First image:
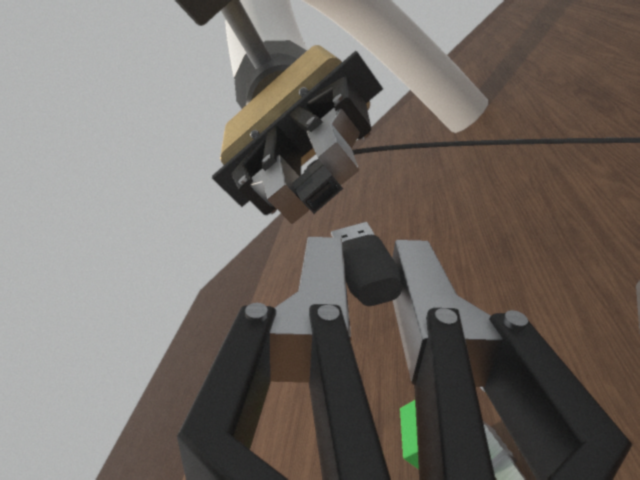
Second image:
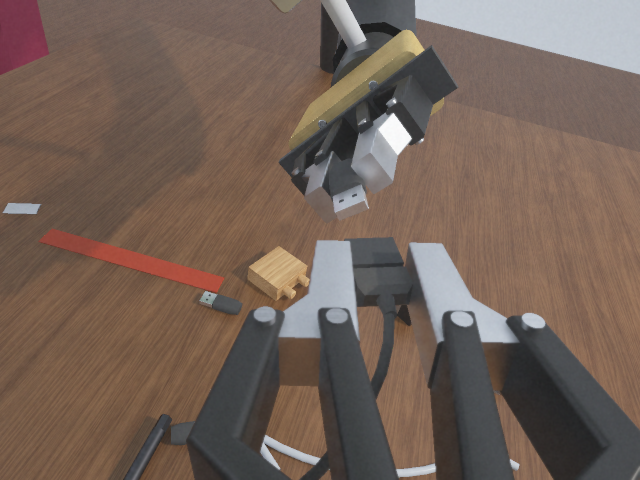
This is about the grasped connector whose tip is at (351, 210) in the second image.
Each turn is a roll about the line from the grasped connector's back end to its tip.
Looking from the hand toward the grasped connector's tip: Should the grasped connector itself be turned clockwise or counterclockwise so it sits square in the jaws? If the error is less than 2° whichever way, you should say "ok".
clockwise
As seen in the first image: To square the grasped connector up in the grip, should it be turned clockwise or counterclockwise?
clockwise
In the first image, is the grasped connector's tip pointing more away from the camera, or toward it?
away
